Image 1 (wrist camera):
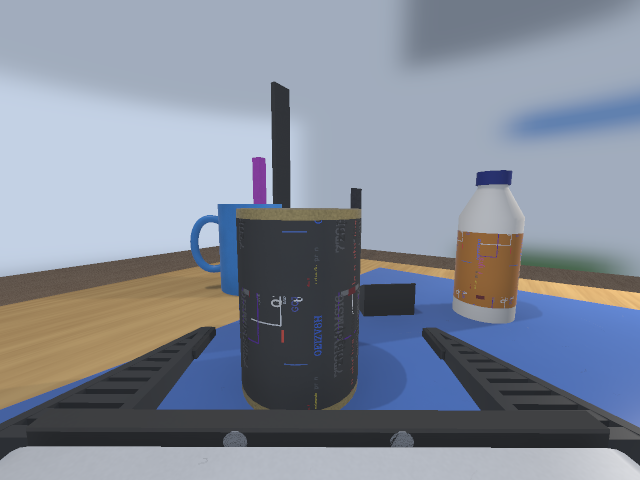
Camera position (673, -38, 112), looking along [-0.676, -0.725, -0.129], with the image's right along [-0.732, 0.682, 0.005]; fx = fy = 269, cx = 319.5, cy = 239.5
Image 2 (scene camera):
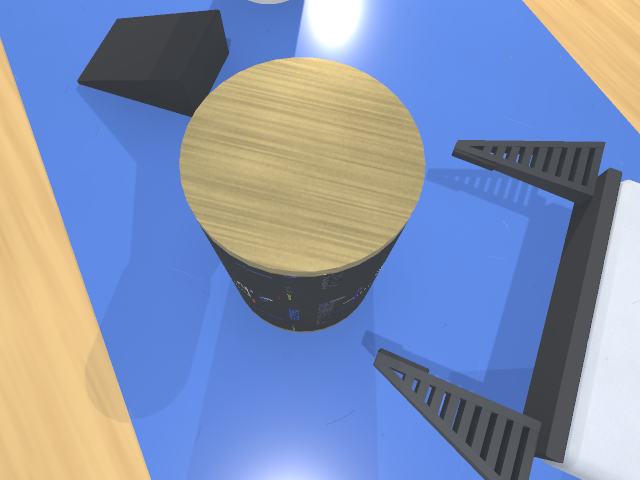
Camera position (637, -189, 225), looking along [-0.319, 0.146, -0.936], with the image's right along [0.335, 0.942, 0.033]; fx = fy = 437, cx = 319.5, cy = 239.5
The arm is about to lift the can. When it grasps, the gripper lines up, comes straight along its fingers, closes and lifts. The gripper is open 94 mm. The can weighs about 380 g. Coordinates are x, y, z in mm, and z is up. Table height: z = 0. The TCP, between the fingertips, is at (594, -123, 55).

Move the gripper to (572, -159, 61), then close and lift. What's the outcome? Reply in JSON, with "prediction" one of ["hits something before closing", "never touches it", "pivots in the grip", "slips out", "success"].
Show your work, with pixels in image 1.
Open fingertips: (227, 290) and (382, 290)
Their height above the table: 61 mm
Way in: clear.
The fingers overlap it by 31 mm from their tips.
Width at the pads: 72 mm
Once gripped, the pads press on it about 15° from head-on.
Weight: about 380 g
Center of mass: (300, 296)
The pads can hold that.
Answer: {"prediction": "success"}

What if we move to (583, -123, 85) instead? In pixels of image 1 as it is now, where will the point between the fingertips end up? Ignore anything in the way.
(335, 264)

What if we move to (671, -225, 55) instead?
(84, 311)

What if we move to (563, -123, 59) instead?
(361, 306)

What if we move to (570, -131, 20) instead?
(340, 373)

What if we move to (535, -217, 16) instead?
(295, 316)

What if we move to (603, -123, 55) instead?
(303, 337)

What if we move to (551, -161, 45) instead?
(326, 306)

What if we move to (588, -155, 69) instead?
(287, 283)
